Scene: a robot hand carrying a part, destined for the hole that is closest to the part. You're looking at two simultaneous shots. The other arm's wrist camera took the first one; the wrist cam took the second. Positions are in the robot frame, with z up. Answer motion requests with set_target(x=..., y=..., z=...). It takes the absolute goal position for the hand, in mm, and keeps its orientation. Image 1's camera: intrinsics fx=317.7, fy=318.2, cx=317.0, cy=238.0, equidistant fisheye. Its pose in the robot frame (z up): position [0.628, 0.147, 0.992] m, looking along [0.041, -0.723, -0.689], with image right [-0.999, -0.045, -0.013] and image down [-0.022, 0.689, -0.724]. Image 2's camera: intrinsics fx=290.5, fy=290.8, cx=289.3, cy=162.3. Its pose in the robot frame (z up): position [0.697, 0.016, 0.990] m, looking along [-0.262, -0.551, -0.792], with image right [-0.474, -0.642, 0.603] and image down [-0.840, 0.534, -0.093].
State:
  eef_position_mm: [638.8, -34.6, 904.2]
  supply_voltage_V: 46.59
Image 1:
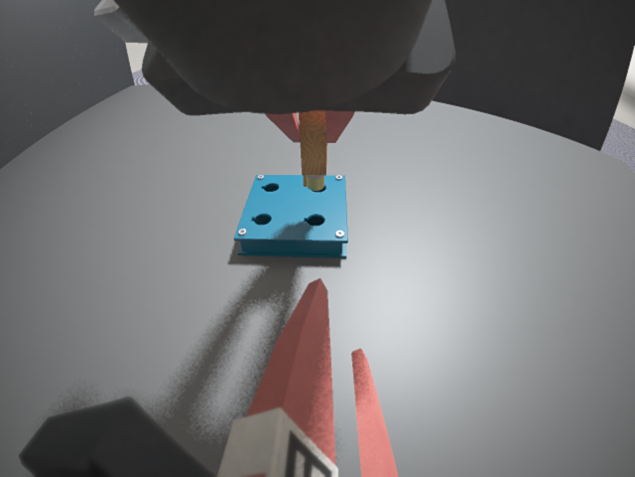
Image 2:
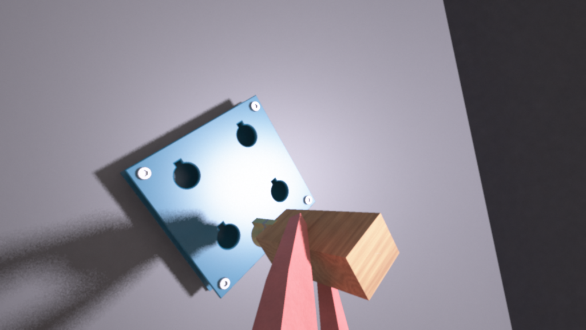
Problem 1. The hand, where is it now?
[638.8, -34.6, 904.2]

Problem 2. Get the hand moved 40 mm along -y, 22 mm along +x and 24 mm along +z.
set_target(x=660.8, y=-74.6, z=928.2)

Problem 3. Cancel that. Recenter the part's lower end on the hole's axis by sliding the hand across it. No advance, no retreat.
set_target(x=638.7, y=-28.5, z=904.2)
